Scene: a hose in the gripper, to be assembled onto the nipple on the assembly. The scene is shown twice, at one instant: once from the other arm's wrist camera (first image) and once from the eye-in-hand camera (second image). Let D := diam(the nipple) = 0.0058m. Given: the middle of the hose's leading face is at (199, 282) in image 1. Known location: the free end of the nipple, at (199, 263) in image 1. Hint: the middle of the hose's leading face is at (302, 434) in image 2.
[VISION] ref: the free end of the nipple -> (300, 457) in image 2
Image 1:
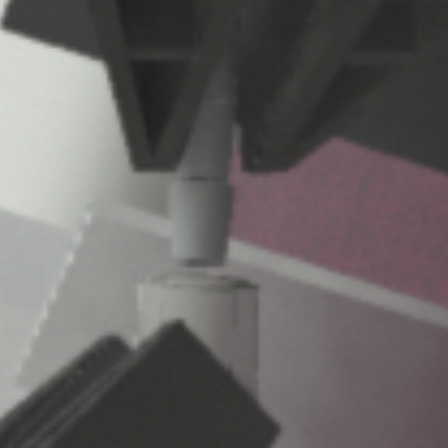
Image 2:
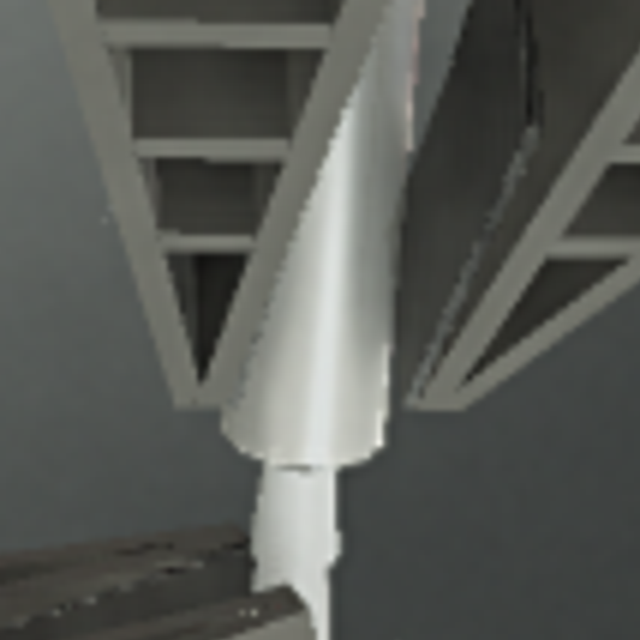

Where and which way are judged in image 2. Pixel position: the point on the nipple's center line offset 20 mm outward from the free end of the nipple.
(322, 169)
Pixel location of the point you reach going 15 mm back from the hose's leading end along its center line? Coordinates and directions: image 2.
(318, 219)
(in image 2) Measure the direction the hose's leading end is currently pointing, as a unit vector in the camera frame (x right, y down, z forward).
[-0.02, 0.93, 0.37]
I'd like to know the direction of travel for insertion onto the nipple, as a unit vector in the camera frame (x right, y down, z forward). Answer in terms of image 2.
[-0.02, 0.93, 0.37]
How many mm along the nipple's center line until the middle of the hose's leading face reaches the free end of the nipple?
2 mm
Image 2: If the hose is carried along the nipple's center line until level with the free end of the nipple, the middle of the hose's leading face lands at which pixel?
(300, 457)
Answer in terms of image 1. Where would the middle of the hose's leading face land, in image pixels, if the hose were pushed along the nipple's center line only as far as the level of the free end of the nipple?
(199, 263)
